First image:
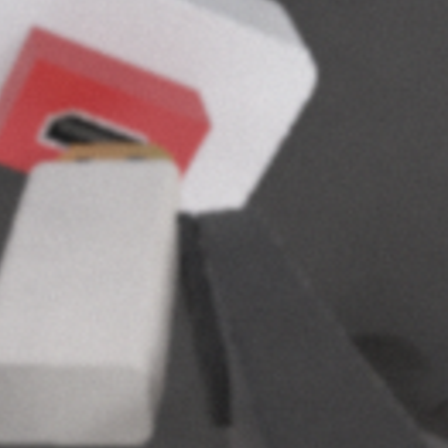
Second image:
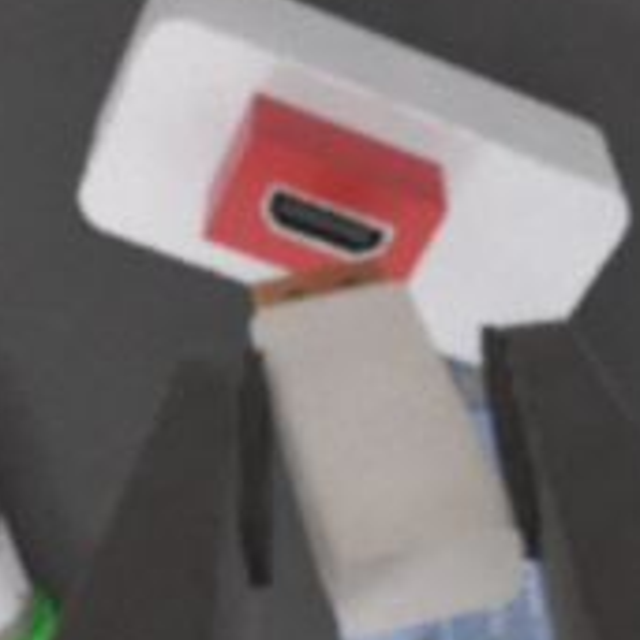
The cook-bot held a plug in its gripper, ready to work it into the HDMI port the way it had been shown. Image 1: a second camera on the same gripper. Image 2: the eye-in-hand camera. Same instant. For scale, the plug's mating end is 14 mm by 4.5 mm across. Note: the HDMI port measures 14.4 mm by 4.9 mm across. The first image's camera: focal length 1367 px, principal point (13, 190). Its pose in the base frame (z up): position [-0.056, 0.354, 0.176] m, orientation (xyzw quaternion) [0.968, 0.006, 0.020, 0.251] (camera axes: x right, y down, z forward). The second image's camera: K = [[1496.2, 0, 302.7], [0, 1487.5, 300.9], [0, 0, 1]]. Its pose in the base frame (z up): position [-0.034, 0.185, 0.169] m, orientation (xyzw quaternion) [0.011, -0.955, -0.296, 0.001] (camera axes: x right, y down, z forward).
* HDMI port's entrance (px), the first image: (100, 141)
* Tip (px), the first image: (115, 159)
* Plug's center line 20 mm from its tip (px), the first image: (96, 246)
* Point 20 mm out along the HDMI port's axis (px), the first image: (116, 220)
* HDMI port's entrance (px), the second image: (324, 225)
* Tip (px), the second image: (316, 284)
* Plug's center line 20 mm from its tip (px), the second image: (357, 390)
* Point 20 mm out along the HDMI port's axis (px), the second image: (325, 325)
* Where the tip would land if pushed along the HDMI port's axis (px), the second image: (316, 241)
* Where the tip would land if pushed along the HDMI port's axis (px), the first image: (108, 126)
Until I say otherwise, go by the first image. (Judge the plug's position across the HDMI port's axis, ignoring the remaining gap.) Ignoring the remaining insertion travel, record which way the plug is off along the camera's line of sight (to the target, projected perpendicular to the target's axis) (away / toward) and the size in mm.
Toward, 1.9 mm
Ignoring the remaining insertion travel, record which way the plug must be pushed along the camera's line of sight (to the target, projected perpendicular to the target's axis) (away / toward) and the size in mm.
Away, 1.9 mm
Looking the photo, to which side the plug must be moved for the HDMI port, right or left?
Left
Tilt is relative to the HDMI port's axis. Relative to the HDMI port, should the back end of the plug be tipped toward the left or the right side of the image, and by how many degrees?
Toward the right side, 12 degrees
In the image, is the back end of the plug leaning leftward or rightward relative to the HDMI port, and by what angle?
Leftward, 12°
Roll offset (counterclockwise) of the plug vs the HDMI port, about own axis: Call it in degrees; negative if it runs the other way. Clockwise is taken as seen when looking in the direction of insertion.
+31
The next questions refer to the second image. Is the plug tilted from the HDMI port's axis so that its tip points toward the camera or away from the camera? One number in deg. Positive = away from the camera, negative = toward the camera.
0
